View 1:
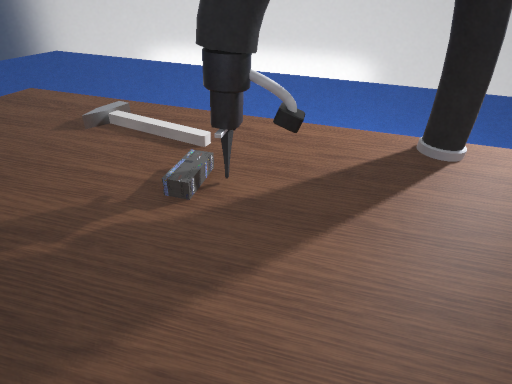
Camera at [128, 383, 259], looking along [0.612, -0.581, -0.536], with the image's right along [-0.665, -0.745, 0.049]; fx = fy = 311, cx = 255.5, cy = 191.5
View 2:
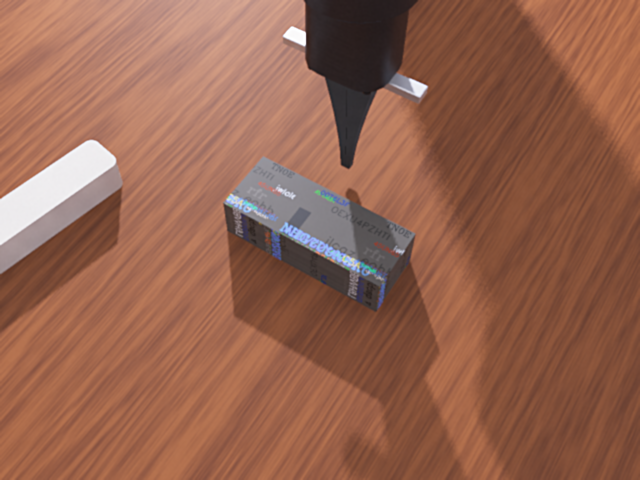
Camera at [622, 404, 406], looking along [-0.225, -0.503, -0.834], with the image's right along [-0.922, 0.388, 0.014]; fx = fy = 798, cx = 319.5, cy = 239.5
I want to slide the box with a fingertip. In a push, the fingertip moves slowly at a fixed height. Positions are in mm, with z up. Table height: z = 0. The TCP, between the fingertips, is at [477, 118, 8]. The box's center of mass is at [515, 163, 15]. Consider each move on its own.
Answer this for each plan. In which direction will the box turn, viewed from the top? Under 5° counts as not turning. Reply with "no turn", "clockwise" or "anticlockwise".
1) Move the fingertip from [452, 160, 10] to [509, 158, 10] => no turn
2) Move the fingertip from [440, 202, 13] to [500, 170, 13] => clockwise
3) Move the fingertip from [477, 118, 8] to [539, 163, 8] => anticlockwise
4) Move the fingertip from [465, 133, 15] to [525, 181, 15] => clockwise
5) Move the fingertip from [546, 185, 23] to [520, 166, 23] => no turn
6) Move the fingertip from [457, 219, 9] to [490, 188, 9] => no turn
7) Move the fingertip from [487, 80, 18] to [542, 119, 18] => anticlockwise
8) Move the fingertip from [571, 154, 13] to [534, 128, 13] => clockwise
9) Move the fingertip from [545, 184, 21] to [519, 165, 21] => no turn
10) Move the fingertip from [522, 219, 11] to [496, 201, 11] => anticlockwise
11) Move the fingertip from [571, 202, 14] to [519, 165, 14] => no turn
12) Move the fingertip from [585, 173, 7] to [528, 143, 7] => clockwise
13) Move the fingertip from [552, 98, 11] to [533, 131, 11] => no turn
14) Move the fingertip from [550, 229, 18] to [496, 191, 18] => anticlockwise
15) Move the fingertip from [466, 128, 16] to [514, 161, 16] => no turn
